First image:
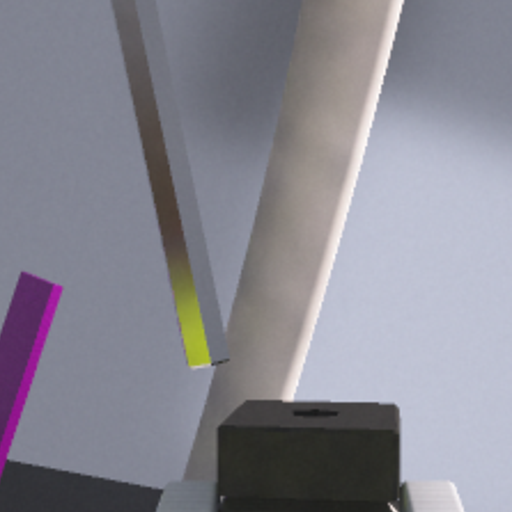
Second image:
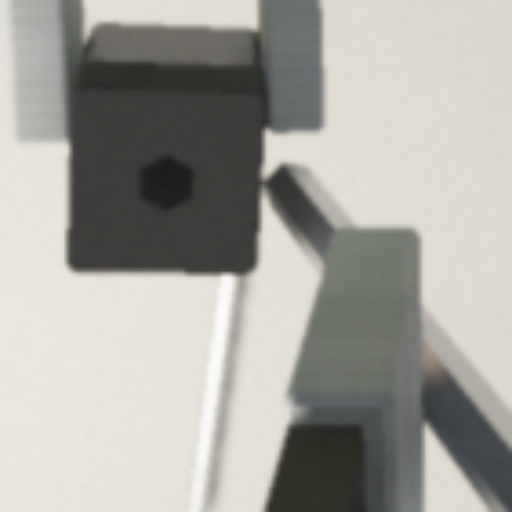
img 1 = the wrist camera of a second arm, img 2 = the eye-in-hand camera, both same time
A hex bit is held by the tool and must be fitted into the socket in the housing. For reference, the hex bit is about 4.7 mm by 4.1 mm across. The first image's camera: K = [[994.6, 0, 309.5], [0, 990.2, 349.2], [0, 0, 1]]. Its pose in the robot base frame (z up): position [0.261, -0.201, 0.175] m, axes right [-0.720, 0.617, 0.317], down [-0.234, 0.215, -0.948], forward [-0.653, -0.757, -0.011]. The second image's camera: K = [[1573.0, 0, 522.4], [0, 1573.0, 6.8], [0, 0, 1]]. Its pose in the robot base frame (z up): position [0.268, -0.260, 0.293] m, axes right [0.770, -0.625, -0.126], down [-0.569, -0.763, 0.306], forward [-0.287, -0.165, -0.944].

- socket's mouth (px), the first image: (314, 413)
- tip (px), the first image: (208, 364)
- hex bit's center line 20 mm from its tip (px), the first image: (167, 165)
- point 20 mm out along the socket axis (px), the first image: (317, 214)
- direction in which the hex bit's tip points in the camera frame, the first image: [0.19, 0.98, 0.09]
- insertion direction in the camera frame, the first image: [-0.01, 1.00, 0.09]
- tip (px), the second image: (287, 184)
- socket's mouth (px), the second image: (166, 183)
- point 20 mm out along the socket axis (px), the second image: (158, 271)
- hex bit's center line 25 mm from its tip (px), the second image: (371, 293)
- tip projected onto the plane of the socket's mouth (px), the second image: (285, 166)
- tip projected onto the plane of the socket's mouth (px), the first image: (208, 413)
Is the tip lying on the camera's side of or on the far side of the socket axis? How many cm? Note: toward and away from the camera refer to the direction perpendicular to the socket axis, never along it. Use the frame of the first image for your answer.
0.06 cm to the camera's side
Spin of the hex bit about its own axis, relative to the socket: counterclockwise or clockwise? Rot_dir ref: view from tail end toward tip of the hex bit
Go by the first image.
counterclockwise
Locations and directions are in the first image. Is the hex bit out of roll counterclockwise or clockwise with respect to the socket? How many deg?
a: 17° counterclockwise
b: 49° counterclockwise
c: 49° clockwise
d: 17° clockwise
a
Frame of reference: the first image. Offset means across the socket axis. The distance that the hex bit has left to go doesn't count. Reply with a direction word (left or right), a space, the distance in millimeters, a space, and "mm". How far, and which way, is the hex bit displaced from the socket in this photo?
left 10.6 mm
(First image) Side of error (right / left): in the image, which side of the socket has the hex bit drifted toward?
Left
